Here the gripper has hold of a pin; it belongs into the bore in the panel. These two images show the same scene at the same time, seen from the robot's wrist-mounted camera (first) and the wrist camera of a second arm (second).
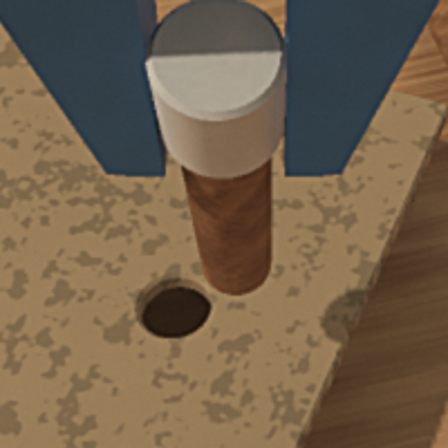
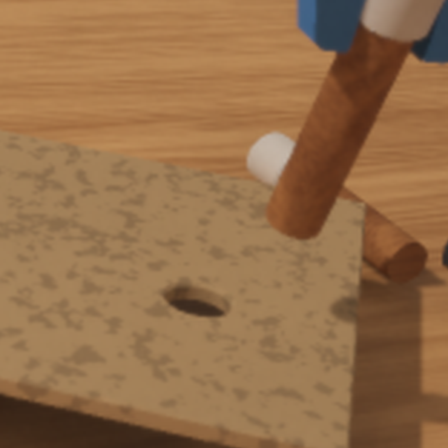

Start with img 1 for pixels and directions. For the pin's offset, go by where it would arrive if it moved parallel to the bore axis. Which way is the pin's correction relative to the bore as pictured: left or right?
Left

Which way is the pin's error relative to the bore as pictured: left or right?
Right

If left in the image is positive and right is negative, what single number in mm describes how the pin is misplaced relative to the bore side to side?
-8.9 mm

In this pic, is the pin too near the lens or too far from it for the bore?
Too near

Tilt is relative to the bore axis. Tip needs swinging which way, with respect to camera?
Toward the camera.

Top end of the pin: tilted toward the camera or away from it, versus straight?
Toward

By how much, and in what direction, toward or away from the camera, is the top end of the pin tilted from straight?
17° toward the camera
